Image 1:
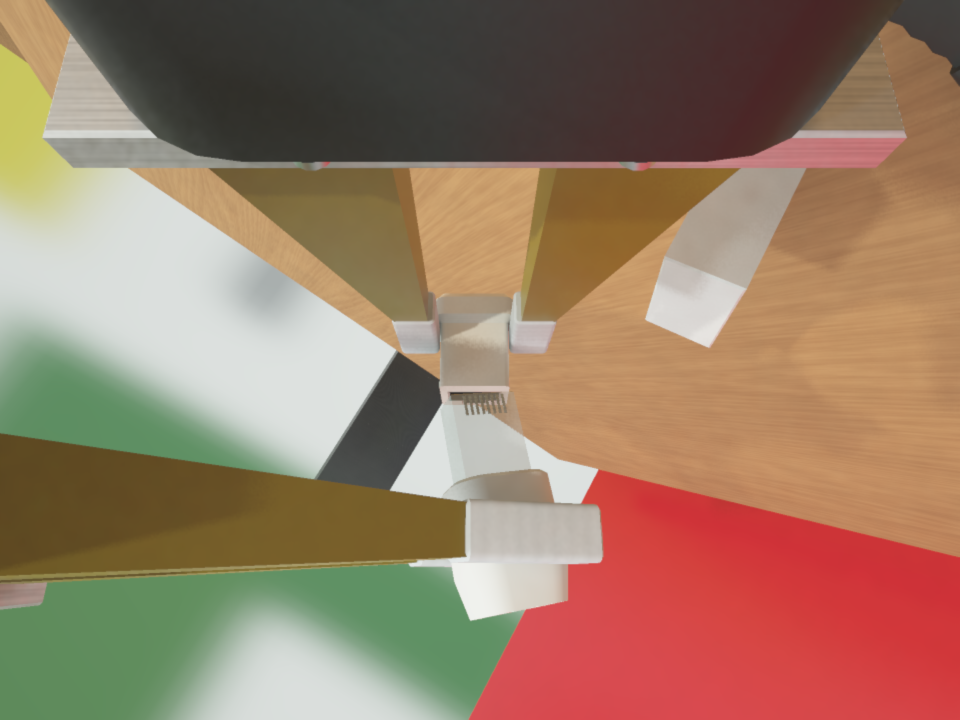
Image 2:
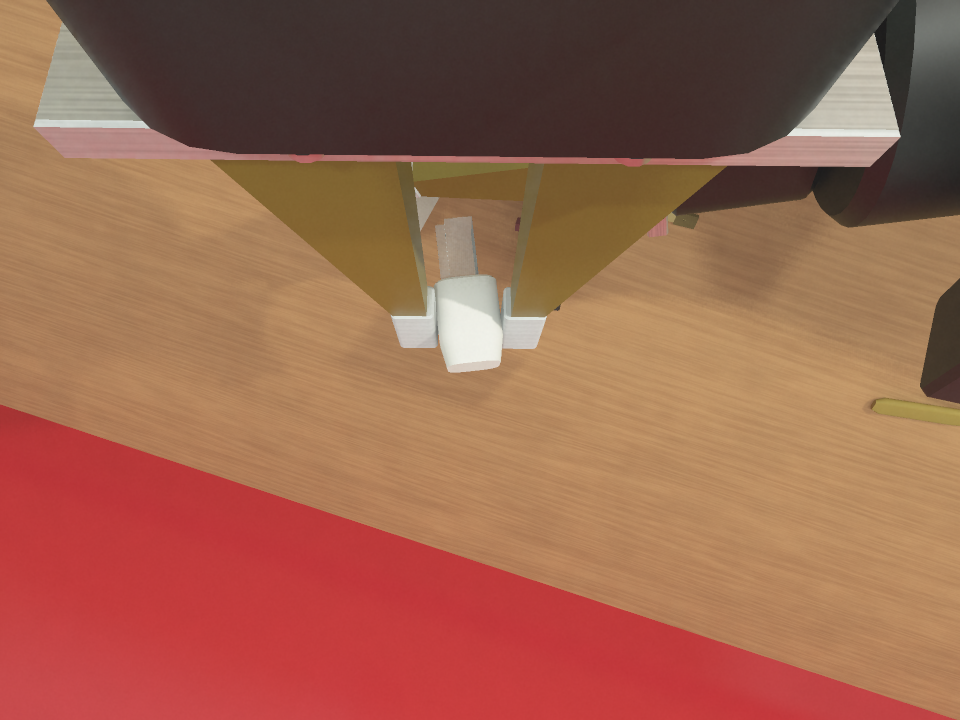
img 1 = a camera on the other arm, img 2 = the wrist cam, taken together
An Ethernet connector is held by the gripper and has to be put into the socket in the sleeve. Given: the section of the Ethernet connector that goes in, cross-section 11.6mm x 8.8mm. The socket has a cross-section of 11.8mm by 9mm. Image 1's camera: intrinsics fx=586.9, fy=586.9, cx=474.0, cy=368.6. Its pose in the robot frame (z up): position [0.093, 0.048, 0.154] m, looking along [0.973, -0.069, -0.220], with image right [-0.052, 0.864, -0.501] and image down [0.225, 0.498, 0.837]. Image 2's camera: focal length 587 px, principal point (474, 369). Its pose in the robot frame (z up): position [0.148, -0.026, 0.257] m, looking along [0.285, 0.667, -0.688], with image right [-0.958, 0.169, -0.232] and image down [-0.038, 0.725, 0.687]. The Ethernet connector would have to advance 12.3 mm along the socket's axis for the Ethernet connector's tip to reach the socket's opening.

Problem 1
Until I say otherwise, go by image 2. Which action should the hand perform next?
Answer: Tilt the Ethernet connector's rear end 8° left and 8° to the near side, pivoting on its tip. Twist it 19° counterclockwise, as seen from its rear end. Shift the Ethernet connector 33.7 mm left and 17.4 mm to the far side. Then slide it straight in.
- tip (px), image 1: (476, 399)
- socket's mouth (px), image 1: (474, 396)
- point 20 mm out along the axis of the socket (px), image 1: (474, 478)
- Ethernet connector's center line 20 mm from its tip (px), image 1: (499, 513)
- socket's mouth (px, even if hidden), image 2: (325, 208)
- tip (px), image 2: (457, 226)
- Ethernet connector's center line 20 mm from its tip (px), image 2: (466, 305)
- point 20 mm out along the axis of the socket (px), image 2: (319, 275)
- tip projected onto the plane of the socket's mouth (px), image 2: (458, 183)
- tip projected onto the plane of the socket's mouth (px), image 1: (476, 335)
